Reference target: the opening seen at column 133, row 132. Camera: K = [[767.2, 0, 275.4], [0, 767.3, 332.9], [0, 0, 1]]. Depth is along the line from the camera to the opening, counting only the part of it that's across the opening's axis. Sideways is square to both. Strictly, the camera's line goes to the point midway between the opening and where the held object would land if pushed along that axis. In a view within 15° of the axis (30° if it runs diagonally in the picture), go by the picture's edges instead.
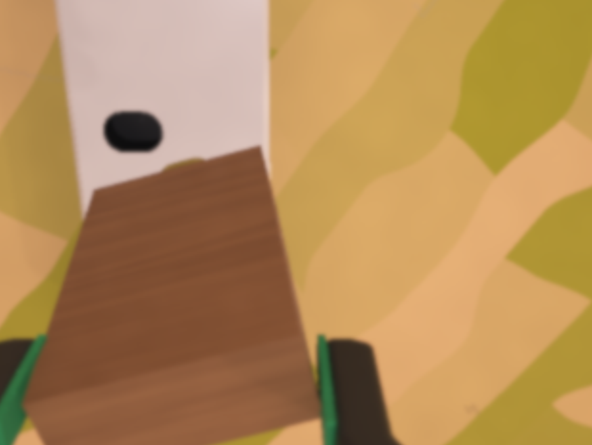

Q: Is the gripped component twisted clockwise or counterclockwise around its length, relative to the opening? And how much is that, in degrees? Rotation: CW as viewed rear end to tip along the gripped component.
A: 13.9 degrees counterclockwise

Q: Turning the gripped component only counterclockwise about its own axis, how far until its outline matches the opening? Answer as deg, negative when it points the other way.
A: -13.9

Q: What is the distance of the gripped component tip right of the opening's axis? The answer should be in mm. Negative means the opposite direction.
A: +12.2

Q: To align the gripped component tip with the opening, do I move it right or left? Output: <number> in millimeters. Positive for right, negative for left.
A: -12.2

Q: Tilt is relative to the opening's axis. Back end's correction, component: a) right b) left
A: b

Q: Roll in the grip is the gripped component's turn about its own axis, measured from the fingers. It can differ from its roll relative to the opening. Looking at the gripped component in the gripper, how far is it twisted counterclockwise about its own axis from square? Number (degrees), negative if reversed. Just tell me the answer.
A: +13.8
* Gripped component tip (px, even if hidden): x=187, y=177
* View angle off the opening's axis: 17.5 degrees
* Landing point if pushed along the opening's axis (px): x=195, y=151
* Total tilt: 5.3 degrees
